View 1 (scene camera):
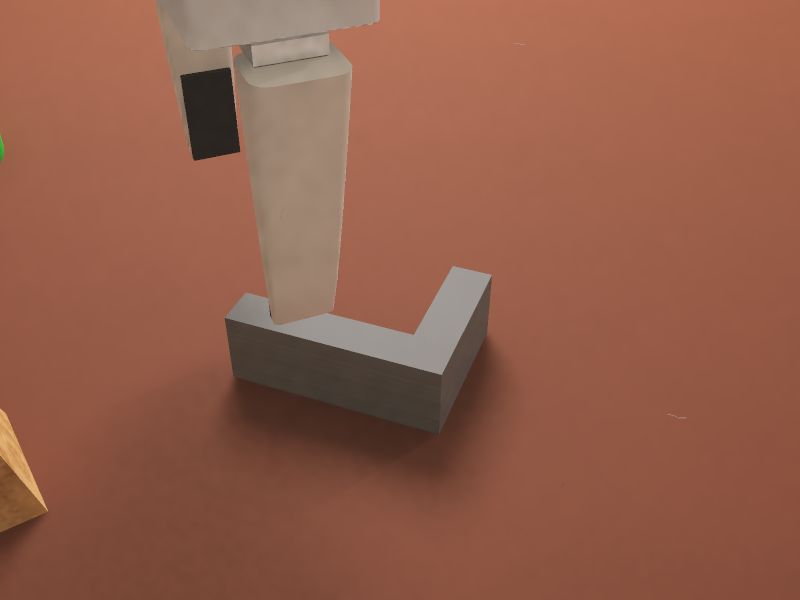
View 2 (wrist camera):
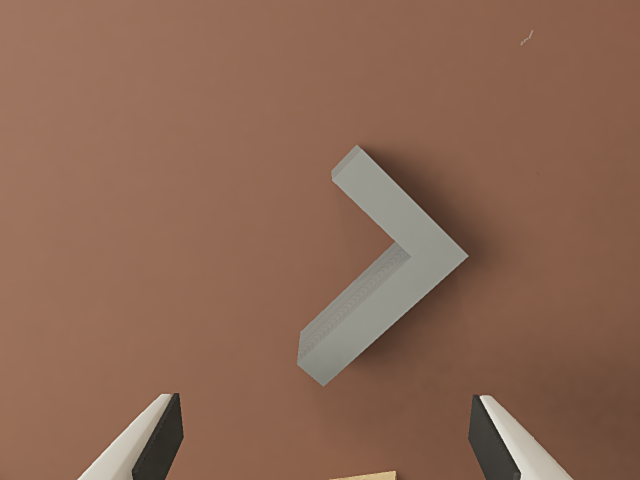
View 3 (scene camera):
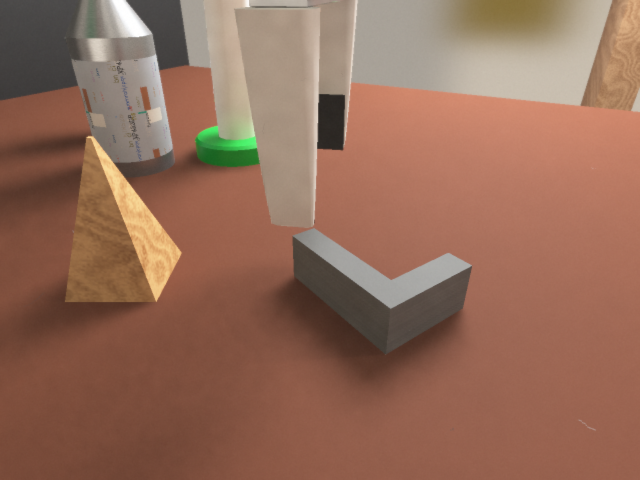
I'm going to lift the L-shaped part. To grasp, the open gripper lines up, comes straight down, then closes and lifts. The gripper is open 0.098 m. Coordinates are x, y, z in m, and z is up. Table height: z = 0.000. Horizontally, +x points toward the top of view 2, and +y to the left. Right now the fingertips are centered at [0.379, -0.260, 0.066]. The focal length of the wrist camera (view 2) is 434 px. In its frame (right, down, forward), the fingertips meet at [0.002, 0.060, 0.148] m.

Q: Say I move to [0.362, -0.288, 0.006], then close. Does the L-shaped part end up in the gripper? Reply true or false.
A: false

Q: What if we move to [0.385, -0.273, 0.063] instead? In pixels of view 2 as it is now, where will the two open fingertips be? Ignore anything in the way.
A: [219, 396] and [505, 397]
